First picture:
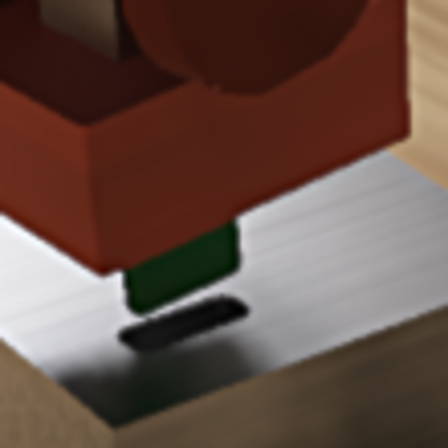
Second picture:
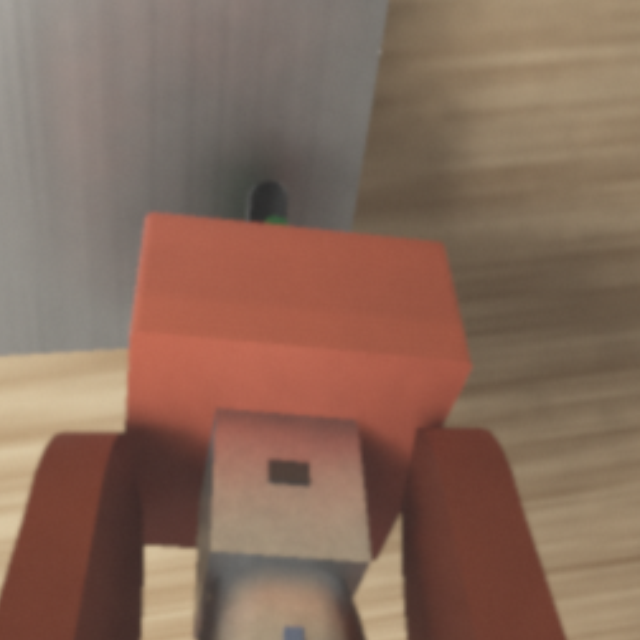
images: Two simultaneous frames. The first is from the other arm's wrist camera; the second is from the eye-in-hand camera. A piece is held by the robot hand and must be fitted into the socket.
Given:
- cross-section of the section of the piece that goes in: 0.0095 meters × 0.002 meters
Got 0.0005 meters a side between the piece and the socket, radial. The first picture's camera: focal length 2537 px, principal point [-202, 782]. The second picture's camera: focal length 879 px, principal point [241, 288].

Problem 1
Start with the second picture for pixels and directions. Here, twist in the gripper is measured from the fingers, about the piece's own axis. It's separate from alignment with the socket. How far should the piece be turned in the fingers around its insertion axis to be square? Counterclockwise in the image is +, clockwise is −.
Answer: 9°

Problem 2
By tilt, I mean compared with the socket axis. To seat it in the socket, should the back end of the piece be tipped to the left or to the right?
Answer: right

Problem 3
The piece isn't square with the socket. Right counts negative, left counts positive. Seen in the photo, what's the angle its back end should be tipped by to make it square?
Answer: -11°

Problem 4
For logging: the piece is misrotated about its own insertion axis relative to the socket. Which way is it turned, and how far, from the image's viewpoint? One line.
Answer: clockwise 3 degrees

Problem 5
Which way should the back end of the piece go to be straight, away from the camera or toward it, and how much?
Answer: Toward the camera, 5 degrees.

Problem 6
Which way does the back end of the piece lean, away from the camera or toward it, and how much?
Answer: Away from the camera, 5 degrees.
